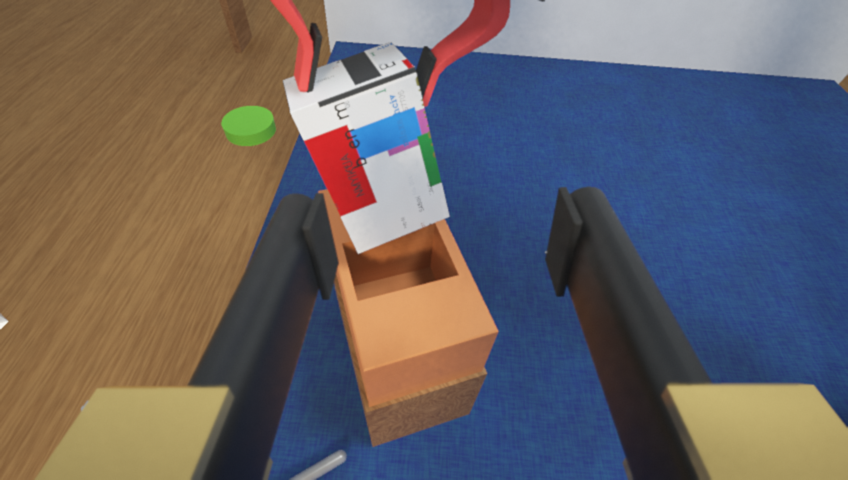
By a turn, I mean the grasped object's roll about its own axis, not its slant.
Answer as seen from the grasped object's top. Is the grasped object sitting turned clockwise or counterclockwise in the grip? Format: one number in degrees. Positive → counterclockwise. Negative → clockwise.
-5

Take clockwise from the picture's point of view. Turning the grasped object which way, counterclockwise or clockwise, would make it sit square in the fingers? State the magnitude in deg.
Counterclockwise, 5°

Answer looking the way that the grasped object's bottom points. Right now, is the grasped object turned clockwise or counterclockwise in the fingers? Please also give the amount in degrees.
Clockwise, 5°

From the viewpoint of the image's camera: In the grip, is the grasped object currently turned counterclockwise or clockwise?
Clockwise
